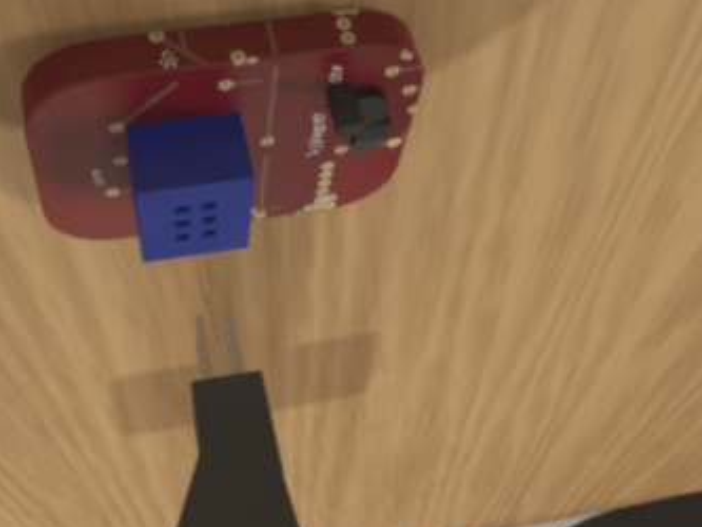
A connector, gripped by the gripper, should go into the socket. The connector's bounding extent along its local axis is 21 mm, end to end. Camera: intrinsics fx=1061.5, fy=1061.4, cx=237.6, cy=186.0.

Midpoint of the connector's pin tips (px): (213, 330)
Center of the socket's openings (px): (195, 222)
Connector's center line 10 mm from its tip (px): (228, 406)
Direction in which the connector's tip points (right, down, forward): [-0.18, -0.78, 0.60]
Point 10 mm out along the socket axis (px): (209, 292)
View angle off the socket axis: 61 degrees
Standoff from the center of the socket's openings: 14.8 mm
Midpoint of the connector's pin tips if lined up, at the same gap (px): (215, 328)
